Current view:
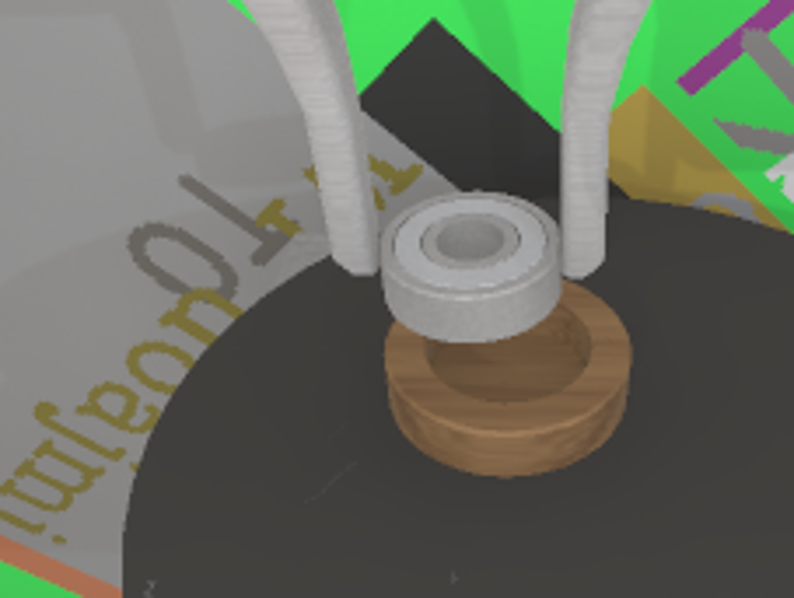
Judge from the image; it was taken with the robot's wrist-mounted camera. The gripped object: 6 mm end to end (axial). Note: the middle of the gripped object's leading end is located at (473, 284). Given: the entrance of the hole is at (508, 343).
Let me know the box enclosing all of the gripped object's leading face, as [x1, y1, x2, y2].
[384, 233, 561, 342]
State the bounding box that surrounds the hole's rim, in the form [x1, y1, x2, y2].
[424, 291, 591, 402]
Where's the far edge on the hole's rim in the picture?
(506, 291)
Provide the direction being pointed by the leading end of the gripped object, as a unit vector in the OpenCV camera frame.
[0.00, 0.73, 0.68]
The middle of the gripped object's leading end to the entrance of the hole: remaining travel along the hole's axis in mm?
9.5 mm
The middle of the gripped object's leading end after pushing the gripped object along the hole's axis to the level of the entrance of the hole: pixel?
(475, 350)
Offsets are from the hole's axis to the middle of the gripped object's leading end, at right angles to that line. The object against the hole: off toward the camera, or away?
toward the camera
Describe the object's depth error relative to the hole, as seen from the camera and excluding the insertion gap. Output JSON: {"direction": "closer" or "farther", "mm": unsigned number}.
{"direction": "closer", "mm": 1.1}
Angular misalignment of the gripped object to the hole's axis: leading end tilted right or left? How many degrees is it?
Right, 2°
